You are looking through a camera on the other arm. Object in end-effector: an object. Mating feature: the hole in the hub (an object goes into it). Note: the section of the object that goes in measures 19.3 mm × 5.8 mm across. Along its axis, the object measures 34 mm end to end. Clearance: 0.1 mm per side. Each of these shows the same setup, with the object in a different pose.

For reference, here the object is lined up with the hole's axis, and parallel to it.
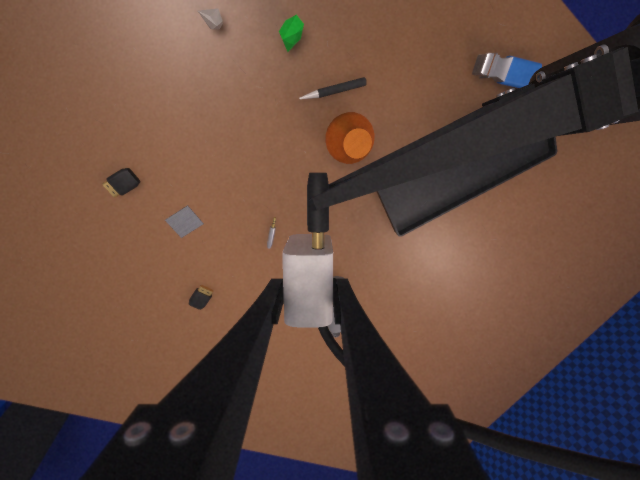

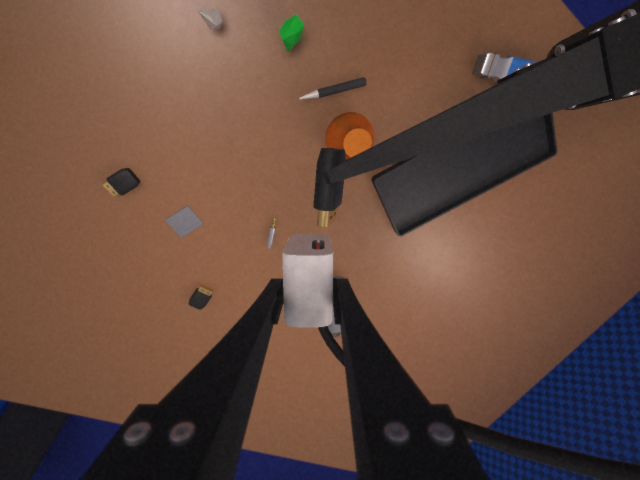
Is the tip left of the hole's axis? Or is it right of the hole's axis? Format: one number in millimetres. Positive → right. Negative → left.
4.0
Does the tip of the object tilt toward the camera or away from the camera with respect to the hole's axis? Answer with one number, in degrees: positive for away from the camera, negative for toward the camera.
5
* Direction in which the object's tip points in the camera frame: [-0.09, 0.95, 0.31]

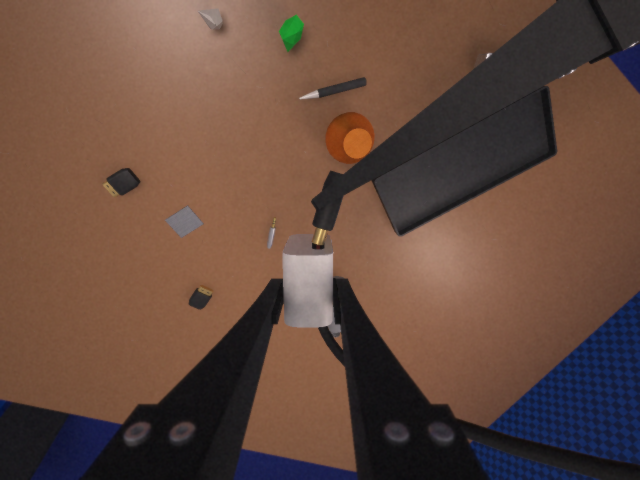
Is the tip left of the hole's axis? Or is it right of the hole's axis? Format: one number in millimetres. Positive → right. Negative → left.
0.3
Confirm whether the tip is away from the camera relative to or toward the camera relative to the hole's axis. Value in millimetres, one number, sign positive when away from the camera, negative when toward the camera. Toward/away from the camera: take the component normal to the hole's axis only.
2.2
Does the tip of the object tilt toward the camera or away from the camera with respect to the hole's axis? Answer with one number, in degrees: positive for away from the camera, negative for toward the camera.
-1
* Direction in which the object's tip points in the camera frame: [-0.28, 0.94, 0.20]

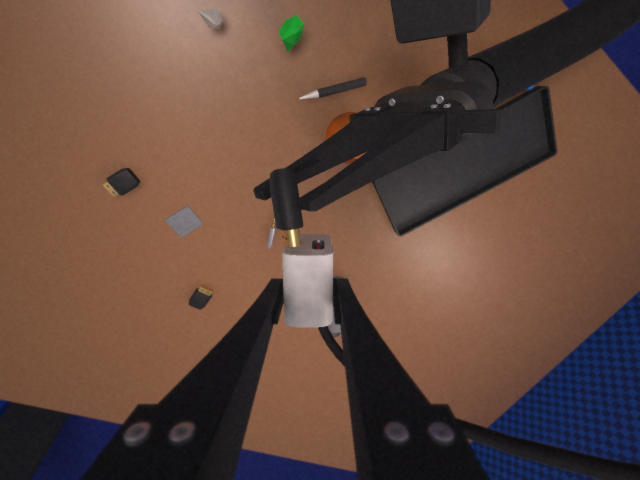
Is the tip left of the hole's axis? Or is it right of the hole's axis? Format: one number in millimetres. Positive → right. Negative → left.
-12.6
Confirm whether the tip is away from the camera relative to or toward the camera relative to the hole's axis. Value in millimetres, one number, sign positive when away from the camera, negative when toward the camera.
-6.1
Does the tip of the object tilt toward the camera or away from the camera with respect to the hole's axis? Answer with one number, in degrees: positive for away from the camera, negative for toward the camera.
-6
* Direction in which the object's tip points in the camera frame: [0.14, 0.98, 0.13]

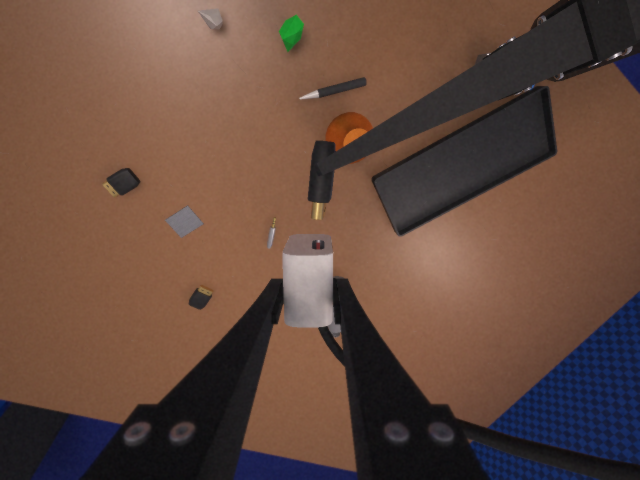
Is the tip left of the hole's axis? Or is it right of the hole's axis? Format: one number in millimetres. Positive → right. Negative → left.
0.0
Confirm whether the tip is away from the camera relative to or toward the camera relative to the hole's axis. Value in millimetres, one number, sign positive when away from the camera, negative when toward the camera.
0.0
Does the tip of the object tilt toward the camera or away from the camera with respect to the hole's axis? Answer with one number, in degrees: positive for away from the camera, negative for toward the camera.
1
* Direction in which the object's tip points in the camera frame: [-0.10, 0.96, 0.25]

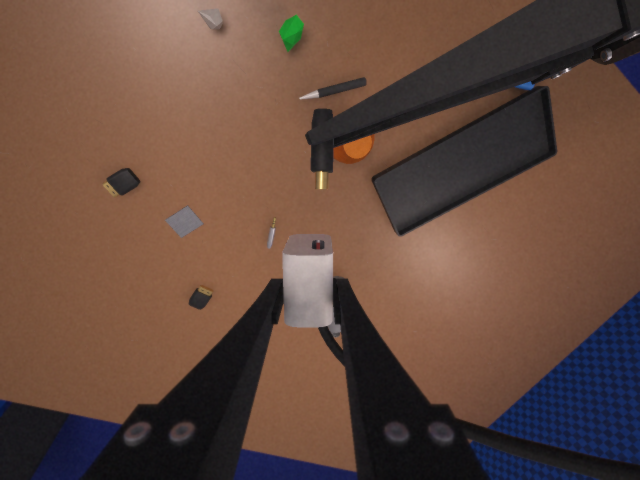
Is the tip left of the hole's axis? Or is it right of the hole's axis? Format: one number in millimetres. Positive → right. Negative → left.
1.8
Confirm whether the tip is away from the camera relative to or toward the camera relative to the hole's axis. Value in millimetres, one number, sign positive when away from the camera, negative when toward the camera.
1.6
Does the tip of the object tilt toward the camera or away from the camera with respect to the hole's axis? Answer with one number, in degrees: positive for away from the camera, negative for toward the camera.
-3
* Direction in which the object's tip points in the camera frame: [-0.02, 0.99, 0.17]

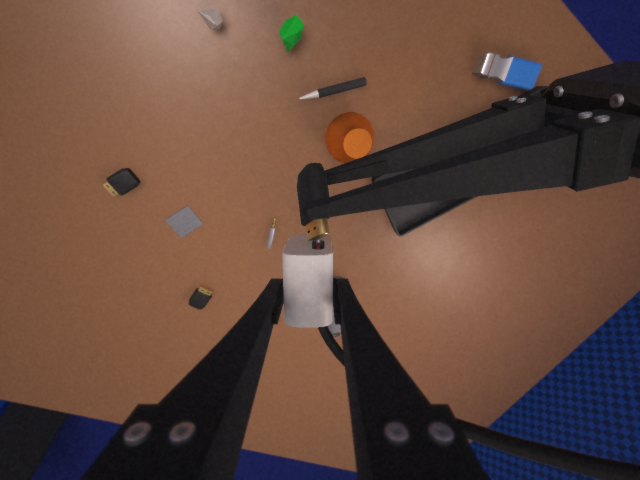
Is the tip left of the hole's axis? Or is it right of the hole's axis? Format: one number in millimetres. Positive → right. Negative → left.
0.0
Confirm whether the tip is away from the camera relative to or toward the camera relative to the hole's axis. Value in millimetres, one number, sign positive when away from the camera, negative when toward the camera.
0.0
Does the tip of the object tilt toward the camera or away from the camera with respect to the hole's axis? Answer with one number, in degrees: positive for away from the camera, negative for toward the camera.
-20
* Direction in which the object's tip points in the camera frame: [0.13, 0.98, -0.13]

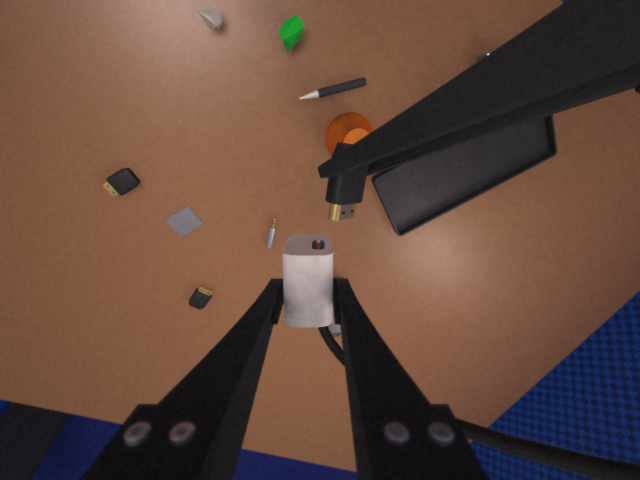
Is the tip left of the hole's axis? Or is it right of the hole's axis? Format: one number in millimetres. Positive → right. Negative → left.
11.2
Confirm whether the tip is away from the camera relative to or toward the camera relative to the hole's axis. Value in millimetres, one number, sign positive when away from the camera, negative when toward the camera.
0.5
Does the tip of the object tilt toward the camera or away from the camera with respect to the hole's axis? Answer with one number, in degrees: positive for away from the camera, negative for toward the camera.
4
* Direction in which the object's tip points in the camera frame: [-0.14, 0.95, 0.29]
